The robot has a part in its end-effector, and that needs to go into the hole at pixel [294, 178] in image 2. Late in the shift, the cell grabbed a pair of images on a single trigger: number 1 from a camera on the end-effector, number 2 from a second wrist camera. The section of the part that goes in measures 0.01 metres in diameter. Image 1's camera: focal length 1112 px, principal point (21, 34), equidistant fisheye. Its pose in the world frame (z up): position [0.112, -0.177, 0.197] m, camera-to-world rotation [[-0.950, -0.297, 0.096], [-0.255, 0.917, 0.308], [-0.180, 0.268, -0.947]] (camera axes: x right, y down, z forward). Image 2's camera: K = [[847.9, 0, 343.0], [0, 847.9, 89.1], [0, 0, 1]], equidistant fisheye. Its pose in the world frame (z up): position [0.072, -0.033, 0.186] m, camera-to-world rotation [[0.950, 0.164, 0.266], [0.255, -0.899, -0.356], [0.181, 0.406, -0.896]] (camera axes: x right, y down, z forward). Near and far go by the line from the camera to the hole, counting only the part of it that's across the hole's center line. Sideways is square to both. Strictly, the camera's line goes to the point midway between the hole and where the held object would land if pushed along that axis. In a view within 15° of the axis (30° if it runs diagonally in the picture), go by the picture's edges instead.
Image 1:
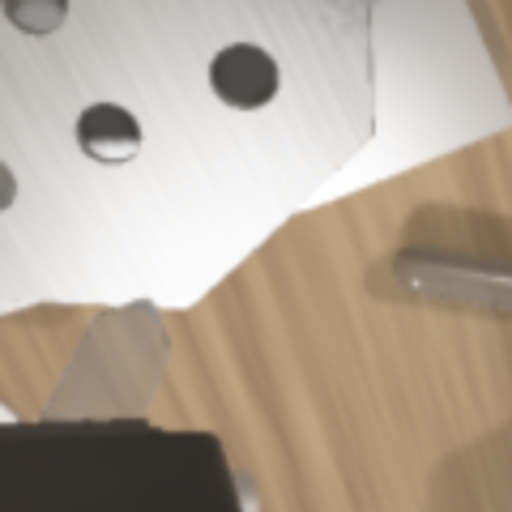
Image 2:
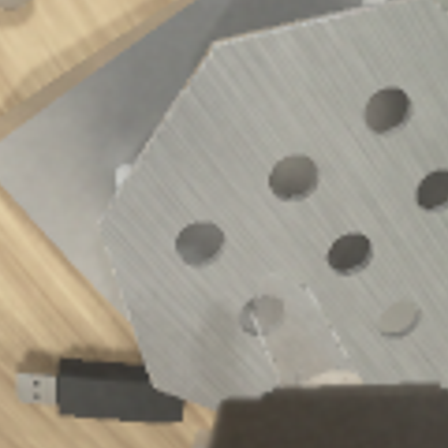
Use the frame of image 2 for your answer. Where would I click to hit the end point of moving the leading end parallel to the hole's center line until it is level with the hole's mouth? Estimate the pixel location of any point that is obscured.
(221, 176)

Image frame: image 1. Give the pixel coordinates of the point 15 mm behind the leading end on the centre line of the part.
(114, 372)

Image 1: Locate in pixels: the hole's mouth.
(108, 134)

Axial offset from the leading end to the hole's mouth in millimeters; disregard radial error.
40.1 mm

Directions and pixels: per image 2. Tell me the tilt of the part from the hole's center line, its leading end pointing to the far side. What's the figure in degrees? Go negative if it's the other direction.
-2

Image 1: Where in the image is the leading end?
(146, 304)

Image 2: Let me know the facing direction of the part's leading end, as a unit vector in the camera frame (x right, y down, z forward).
[-0.33, -0.35, 0.88]

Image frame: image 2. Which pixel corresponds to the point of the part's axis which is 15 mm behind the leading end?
(296, 335)

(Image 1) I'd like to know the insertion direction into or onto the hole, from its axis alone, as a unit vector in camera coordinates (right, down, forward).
[0.31, -0.33, 0.89]

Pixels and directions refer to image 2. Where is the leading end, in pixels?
(269, 279)

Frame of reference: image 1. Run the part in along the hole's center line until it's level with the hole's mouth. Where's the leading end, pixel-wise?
(202, 162)

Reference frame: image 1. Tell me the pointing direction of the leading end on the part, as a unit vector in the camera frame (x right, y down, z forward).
[0.33, -0.30, 0.90]

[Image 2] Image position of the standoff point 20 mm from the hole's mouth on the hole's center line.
(323, 223)

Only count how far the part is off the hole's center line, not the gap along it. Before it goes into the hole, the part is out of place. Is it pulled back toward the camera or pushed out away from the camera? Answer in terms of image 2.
Pulled back

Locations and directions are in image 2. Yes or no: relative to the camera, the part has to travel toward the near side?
No

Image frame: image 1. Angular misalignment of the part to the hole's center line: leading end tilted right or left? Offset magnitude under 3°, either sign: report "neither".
neither
